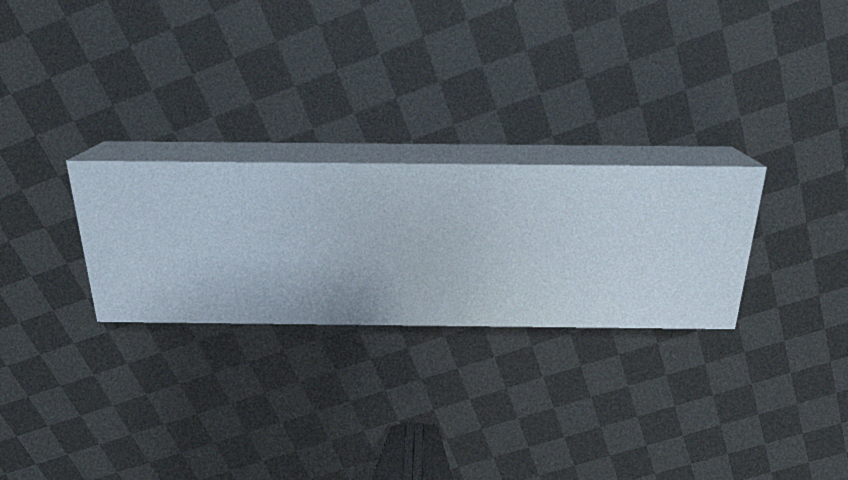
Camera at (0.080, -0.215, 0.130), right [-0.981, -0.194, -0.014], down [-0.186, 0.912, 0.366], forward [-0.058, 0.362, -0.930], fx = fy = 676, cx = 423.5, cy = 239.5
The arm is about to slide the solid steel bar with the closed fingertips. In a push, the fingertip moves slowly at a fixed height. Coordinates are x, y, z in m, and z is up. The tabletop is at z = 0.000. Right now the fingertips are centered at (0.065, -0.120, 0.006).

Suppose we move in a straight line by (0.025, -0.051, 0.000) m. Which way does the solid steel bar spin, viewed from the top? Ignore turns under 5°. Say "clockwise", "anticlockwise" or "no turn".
clockwise
